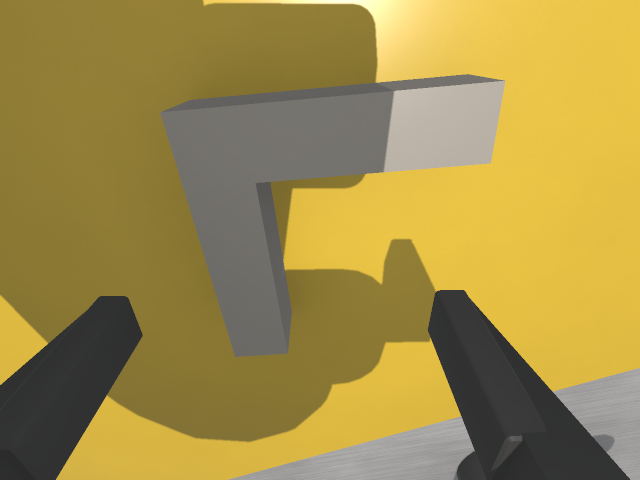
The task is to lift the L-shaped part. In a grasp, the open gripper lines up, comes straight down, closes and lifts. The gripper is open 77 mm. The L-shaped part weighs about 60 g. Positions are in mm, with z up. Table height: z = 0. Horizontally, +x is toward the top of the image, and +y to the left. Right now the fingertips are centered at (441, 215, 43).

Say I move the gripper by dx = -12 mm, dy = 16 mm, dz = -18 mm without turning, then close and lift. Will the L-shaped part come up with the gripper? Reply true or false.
false
